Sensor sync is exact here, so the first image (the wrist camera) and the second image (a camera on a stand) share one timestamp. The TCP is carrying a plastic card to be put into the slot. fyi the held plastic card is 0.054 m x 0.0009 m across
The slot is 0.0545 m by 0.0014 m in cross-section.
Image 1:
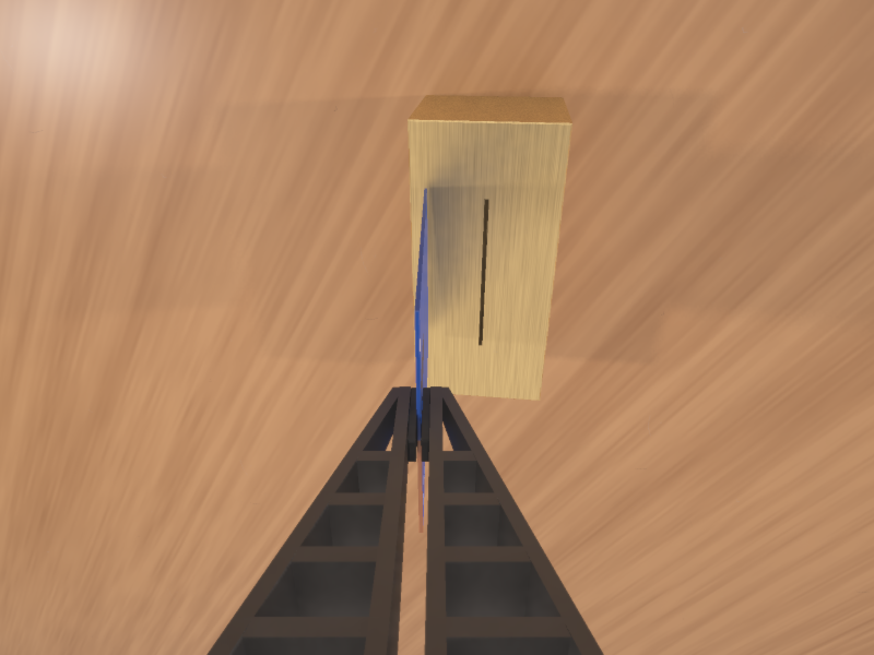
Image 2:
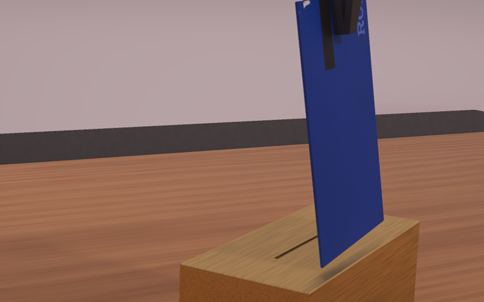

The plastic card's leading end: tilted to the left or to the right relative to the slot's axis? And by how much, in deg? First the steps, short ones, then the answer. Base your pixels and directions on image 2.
Leading end at [354, 242]
50 mm back along its center line: [342, 102]
If it were straight, that would be at [363, 102]
The difference has a component of 20.6 px to the left
At about 2.95 px/mm, that's 20.6 / 2.95 = 7.0 mm
Its back end leans asin(7.0 / 50) = 8° that way, so its leading end points to the right
Answer: 8° right

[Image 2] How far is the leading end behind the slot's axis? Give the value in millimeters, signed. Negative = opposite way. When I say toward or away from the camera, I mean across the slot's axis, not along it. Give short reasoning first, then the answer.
Image 2: leading end at [354, 242], slot at [310, 239]
Image 1: leading end at [426, 270], slot at [483, 277]
Let g be the gap along the axis, d the offset away from image 2's camera, and s the offset to the right in image 2
s ≈ 15.7 mm
In image 2 it looks -0.2 mm out along the axis: 0.96 g + 0.29 d - 0.01 s = -0.2
In image 1 it looks -0.6 mm out along the axis: 0.45 g + 0.79 d + 0.41 s = -0.6
Solving: g = 3.2 mm, d = -10.7 mm
Answer: -10.7

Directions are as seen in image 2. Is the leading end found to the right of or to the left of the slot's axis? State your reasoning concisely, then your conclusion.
Leading end at [354, 242], slot at [310, 239]
Gap along the axis ≈ 3.2 mm
Pushed straight in, it lands at [354, 251]
Its miss has a component of 43.9 px to the right
Scale that way ≈ 2.79 px/mm
Offset = 43.9 / 2.79 = 15.7 mm
Answer: Right

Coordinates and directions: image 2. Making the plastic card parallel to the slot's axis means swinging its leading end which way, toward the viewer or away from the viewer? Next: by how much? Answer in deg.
1° toward

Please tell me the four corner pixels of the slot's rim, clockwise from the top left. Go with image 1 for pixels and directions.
[484, 201], [488, 201], [482, 343], [478, 343]

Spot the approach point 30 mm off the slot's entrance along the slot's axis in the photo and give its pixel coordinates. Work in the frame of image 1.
[478, 324]

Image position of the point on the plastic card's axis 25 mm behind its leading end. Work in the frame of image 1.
[425, 302]

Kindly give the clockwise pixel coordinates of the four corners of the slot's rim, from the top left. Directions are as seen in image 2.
[274, 257], [338, 223], [342, 224], [278, 258]

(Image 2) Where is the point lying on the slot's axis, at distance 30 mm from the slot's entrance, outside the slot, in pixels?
[314, 159]

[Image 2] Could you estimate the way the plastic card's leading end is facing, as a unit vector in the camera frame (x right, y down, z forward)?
[0.11, 0.98, 0.18]

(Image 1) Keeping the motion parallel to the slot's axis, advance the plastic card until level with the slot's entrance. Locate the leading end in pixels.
[427, 265]

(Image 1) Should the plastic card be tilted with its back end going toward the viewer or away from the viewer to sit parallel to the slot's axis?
Away

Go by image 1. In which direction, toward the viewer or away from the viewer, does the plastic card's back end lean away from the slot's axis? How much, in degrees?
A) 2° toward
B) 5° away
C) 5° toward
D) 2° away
C
